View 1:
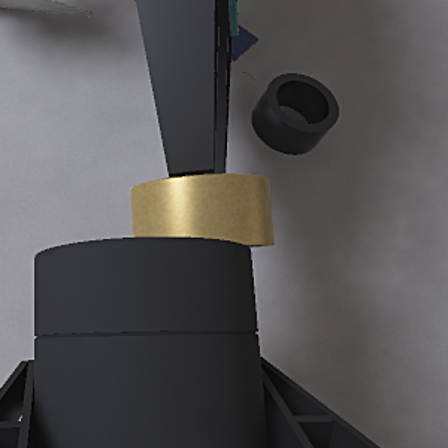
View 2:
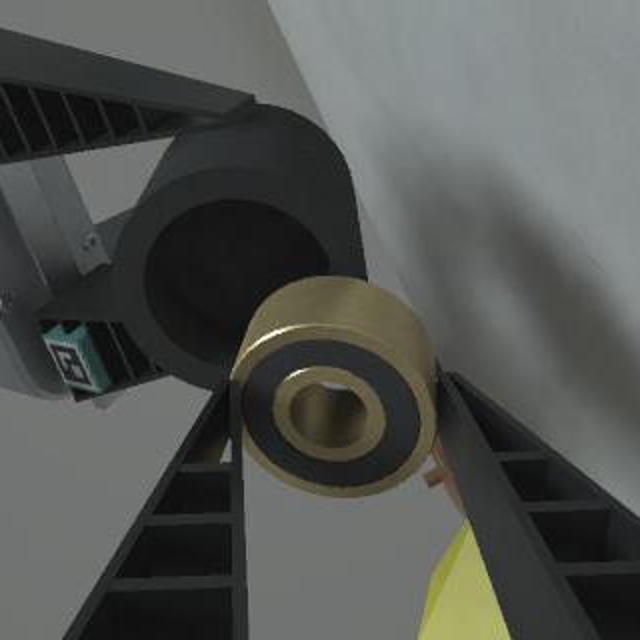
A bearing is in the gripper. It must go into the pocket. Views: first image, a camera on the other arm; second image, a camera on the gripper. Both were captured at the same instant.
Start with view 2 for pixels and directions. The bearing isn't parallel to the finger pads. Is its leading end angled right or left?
Right
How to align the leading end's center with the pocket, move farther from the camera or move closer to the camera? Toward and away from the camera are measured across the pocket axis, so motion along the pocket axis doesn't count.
Closer
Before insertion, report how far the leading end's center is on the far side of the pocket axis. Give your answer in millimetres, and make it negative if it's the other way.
10
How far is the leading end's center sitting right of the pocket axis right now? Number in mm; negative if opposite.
18
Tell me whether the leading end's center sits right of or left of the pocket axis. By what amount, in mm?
18 mm right
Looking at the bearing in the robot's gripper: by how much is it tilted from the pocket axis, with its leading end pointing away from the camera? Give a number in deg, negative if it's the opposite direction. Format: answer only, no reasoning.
-1
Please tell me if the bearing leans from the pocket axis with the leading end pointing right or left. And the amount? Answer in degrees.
7° right
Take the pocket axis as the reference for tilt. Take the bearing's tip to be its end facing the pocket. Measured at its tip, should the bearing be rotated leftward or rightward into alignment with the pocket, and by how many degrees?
Leftward, 7°
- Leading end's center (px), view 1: (202, 248)
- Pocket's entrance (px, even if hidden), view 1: (140, 256)
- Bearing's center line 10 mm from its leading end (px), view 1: (199, 205)
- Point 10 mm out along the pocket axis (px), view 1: (138, 210)
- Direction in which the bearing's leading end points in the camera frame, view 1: [0.04, 0.99, -0.11]
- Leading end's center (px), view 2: (337, 359)
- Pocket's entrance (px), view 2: (237, 287)
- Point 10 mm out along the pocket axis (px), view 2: (232, 318)
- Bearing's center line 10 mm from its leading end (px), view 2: (331, 396)
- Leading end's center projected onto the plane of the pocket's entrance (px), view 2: (337, 346)
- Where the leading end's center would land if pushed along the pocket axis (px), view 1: (203, 264)
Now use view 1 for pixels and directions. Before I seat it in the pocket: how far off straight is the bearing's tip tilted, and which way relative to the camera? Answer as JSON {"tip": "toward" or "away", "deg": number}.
{"tip": "away", "deg": 7}
